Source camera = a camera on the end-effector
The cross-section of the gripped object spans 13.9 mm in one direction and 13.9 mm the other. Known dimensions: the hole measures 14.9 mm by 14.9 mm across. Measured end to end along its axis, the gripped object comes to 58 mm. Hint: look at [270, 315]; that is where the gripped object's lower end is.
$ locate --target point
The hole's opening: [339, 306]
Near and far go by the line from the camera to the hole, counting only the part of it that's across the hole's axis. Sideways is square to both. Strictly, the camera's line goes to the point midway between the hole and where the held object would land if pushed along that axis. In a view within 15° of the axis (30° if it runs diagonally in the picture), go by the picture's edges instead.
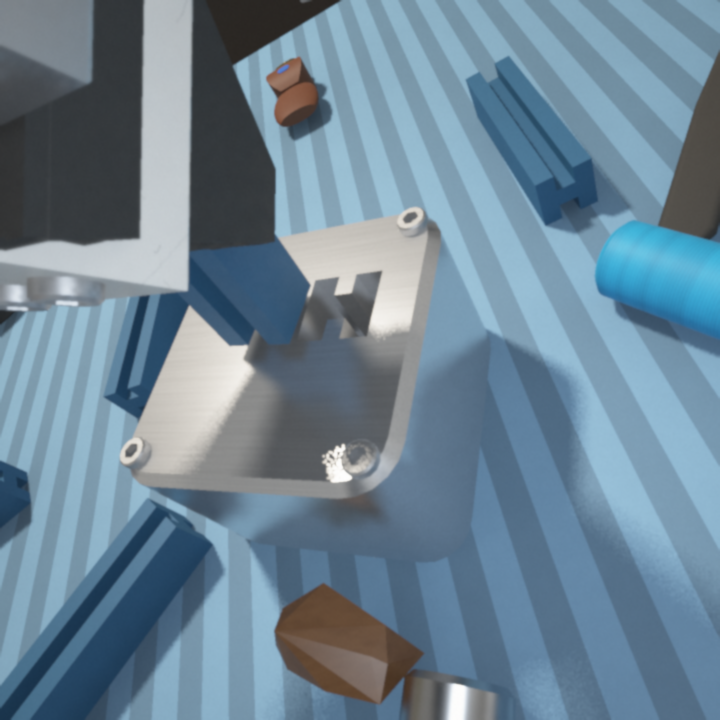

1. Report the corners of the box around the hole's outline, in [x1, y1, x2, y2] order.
[296, 271, 382, 341]

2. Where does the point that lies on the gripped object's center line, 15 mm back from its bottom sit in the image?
[226, 262]

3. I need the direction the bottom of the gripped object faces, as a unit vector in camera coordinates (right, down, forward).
[0.39, 0.55, 0.74]

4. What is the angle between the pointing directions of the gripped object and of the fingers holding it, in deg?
33°

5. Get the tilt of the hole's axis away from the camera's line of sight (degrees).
48°

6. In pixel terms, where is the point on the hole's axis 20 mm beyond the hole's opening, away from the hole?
[283, 232]

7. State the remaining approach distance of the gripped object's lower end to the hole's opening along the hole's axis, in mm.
3 mm

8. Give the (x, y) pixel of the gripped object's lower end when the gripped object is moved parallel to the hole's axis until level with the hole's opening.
[277, 323]

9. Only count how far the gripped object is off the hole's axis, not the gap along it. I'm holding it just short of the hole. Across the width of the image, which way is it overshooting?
To the left.

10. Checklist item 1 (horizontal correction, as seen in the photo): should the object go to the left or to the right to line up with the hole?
Right

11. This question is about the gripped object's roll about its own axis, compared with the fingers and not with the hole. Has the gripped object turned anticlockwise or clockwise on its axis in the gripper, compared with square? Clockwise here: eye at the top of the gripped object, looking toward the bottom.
anticlockwise

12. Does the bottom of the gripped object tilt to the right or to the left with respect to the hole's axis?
left

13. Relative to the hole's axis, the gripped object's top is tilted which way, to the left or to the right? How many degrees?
right, 2°

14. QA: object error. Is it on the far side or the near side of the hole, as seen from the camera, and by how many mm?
Far side, 8 mm

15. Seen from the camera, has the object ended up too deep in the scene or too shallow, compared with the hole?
Too deep

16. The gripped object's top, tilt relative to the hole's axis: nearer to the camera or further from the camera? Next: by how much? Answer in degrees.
0°

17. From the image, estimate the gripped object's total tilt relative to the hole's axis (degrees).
2°
